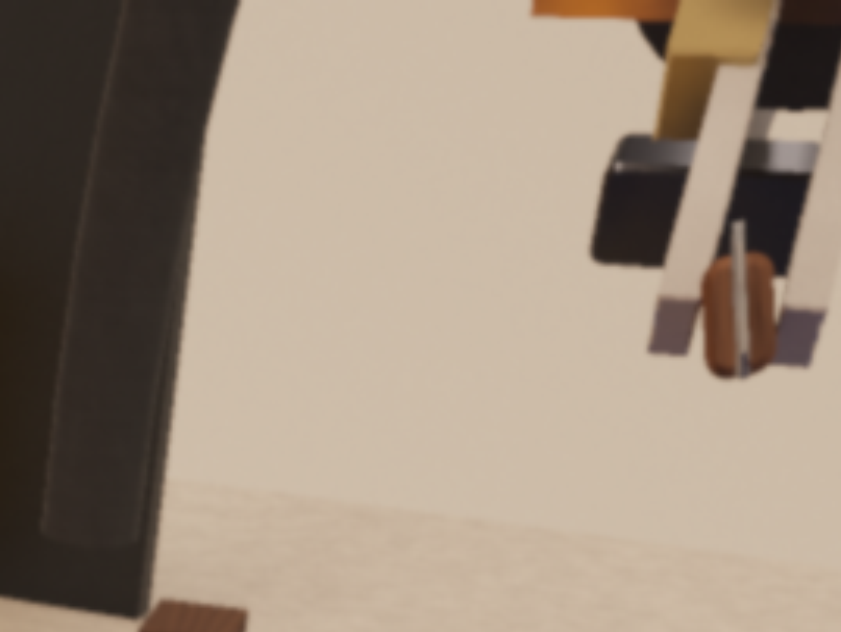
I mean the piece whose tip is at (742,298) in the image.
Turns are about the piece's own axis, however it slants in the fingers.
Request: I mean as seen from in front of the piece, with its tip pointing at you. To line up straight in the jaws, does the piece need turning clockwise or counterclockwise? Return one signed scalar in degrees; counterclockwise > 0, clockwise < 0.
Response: -16
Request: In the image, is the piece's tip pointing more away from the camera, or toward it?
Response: Toward
